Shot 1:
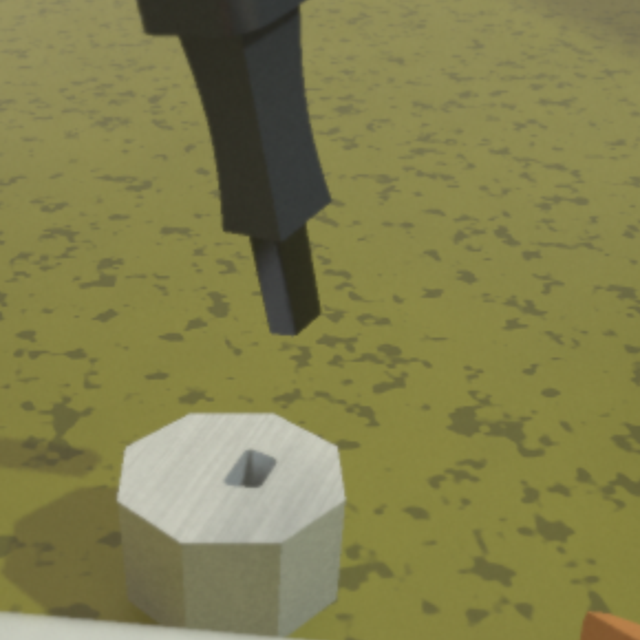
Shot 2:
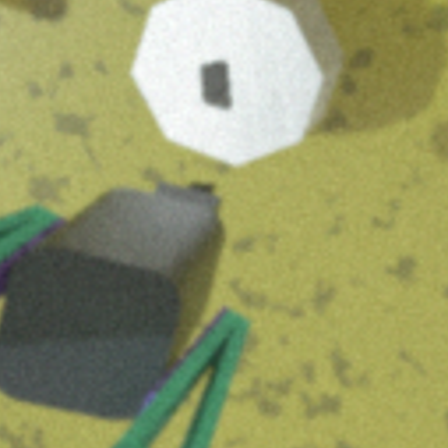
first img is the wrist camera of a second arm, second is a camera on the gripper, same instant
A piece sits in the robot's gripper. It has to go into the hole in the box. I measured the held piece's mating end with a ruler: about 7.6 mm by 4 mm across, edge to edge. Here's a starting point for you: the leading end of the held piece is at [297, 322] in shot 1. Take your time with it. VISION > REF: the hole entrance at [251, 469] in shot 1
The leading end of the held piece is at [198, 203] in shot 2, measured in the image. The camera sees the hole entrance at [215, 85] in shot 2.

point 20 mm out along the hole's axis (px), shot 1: [253, 328]
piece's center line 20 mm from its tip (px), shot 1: [269, 174]
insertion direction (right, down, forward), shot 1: [0.00, 0.76, 0.65]
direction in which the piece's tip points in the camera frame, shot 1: [0.21, 0.70, 0.68]
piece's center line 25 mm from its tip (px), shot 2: [169, 236]
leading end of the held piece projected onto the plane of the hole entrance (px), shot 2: [224, 177]
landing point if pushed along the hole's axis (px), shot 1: [294, 408]
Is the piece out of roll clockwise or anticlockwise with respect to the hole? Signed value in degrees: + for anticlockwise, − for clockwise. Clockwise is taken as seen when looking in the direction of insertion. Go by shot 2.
-18
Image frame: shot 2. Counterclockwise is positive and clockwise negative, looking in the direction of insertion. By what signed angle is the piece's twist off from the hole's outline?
-18°
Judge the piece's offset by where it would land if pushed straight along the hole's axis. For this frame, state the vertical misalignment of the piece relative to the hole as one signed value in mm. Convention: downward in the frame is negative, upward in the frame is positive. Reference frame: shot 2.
-16.0 mm
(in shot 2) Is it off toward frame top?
No
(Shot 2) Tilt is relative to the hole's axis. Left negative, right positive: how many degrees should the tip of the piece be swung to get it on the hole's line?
10°
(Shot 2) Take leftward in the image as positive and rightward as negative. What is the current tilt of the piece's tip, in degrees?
10°
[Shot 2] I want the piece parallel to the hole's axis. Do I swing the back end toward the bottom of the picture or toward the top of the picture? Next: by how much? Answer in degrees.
7 degrees down
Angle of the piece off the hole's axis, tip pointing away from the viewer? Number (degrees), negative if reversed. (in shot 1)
4
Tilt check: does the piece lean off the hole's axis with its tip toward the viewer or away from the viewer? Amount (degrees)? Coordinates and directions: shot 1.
4 degrees away
